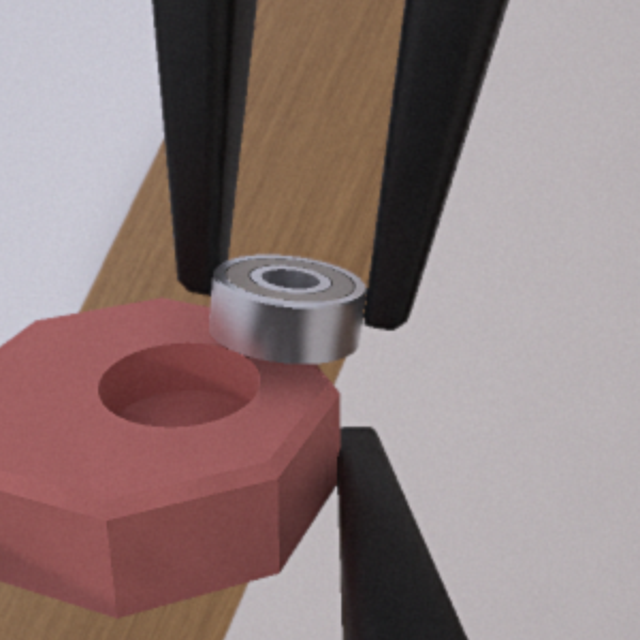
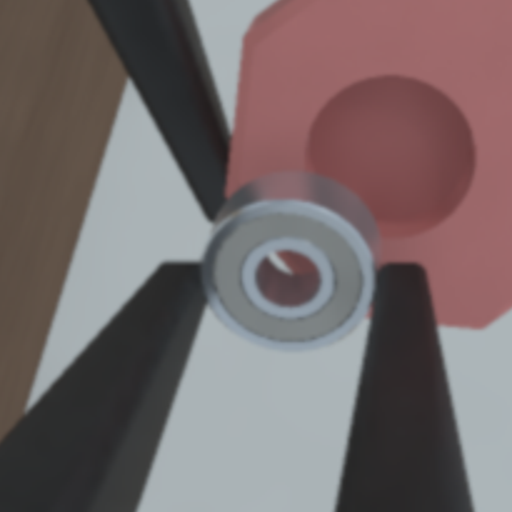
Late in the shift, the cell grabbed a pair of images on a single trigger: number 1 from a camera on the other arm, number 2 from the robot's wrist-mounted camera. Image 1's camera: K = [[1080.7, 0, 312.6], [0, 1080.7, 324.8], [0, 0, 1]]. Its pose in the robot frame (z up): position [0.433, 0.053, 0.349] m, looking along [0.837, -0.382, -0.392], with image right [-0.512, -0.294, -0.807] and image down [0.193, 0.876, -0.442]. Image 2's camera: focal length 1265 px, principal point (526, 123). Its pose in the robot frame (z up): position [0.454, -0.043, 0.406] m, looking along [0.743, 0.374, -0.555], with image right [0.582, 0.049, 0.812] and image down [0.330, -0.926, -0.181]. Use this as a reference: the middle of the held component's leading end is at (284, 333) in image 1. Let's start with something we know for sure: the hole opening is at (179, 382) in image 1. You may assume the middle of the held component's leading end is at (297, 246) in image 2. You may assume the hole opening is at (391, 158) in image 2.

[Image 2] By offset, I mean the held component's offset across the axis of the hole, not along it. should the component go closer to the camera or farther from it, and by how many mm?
closer to the camera, 11 mm
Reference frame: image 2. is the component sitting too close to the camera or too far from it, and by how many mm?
too far from the camera, 11 mm
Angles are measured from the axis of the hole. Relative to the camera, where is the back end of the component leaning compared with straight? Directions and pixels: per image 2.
Away from the camera
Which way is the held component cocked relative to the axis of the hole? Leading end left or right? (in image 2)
right
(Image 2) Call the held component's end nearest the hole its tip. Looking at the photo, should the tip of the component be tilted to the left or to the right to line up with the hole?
To the left.
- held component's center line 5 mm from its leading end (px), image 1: (288, 298)
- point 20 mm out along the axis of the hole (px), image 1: (170, 243)
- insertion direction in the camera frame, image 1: [0.00, 0.88, 0.48]
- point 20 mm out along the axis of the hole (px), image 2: (391, 209)
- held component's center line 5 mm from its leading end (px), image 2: (291, 266)
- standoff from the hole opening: 0.004 m
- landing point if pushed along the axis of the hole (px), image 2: (299, 236)
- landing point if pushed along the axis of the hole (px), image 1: (284, 356)
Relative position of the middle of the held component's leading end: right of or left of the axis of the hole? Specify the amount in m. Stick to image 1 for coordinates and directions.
right, 0.014 m
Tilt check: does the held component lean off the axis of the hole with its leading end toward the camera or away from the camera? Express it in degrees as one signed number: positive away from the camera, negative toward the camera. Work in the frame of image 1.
-7
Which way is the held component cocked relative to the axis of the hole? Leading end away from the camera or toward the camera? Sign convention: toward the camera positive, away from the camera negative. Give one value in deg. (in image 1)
+7
